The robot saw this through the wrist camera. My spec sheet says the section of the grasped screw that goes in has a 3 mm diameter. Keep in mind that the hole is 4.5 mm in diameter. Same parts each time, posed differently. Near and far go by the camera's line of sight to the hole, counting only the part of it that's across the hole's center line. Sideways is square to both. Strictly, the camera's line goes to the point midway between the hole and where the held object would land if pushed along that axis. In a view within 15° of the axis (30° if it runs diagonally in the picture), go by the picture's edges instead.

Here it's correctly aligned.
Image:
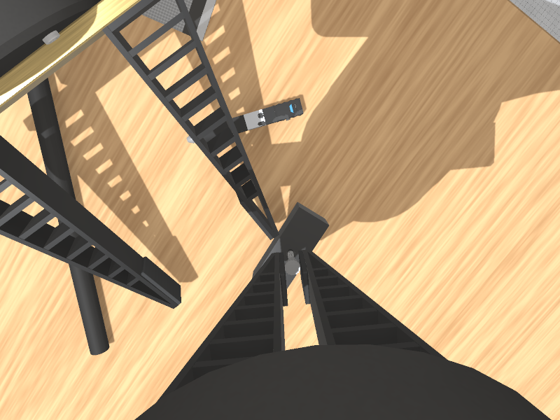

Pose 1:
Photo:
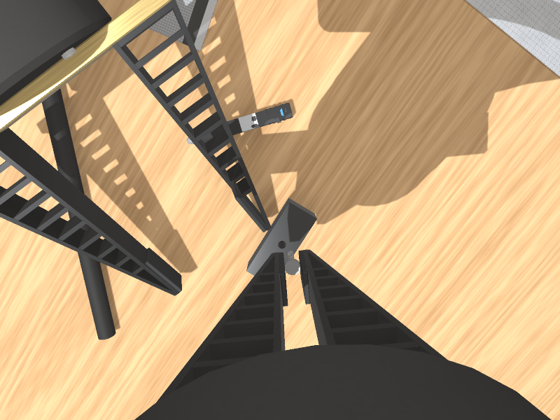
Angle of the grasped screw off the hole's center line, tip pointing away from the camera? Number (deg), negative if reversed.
0
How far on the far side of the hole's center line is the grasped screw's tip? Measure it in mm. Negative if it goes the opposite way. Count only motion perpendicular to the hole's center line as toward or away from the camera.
0.0
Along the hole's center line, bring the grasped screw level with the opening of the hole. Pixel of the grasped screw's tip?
(289, 244)

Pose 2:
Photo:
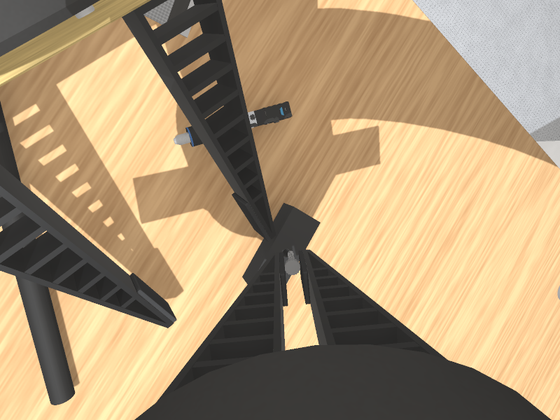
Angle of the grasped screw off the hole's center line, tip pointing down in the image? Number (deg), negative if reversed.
-2
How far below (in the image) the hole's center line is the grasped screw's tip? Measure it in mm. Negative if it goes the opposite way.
-0.5
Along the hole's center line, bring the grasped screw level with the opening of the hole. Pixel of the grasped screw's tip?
(288, 252)

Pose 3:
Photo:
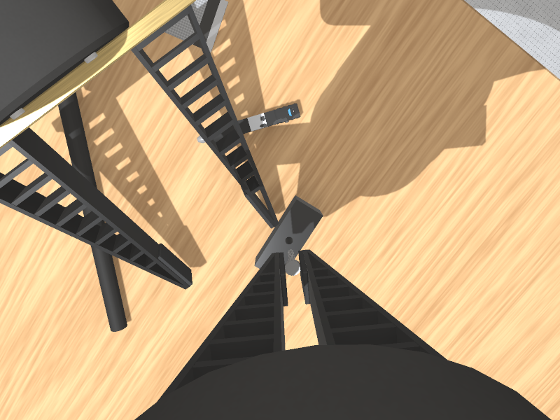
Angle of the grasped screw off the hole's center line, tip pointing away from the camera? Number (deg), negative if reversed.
-3
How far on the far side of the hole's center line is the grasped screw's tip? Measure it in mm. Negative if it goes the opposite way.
-1.1
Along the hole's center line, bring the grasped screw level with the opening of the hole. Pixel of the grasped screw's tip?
(289, 238)

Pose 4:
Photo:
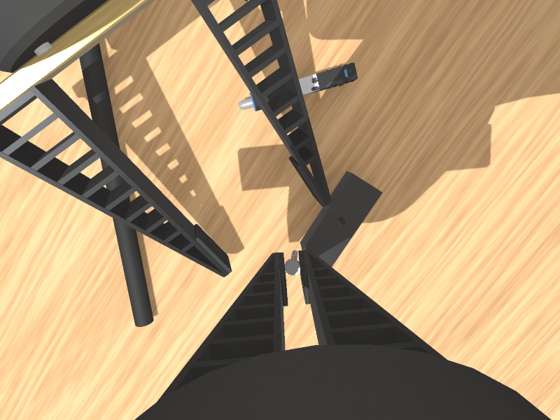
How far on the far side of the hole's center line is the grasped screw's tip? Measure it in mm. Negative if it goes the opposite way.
4.6
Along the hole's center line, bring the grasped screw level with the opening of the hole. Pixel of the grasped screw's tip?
(294, 252)

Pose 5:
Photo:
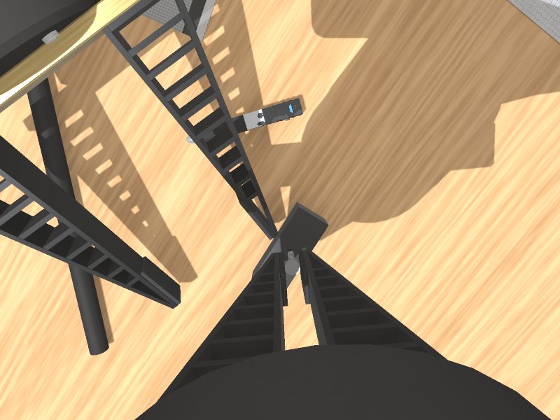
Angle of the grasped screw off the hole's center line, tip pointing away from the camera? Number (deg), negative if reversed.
0
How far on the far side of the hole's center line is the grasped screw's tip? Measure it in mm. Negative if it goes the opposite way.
0.0
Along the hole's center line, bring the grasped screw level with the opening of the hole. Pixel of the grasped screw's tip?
(290, 253)

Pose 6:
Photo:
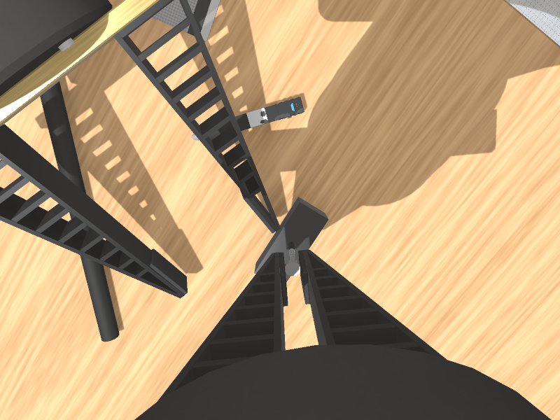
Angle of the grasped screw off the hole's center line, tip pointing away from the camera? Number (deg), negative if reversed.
-4
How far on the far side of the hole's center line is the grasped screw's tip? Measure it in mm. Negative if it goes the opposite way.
-0.5
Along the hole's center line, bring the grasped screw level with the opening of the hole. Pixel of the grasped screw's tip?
(291, 245)

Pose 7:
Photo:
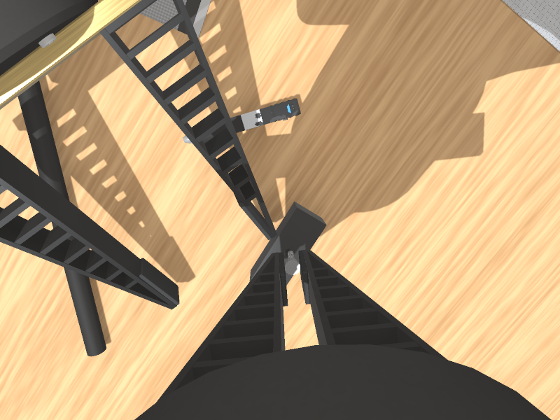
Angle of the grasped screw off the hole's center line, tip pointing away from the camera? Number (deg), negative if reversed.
2
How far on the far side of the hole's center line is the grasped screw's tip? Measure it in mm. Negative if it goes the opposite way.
-0.1
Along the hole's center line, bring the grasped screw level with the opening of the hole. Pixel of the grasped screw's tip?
(290, 252)
